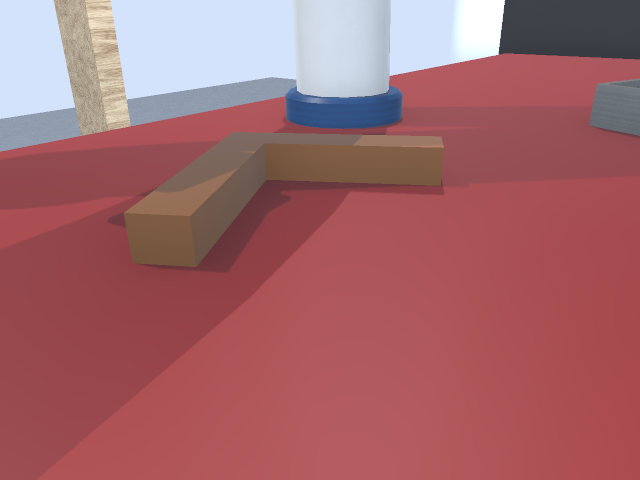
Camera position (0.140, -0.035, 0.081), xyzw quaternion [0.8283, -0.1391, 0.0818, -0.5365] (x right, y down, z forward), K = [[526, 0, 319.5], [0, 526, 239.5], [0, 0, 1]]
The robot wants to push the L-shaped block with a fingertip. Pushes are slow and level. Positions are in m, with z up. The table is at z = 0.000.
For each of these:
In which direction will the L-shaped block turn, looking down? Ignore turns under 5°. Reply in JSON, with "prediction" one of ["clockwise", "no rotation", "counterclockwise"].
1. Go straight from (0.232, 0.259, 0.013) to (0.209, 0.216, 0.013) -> {"prediction": "no rotation"}
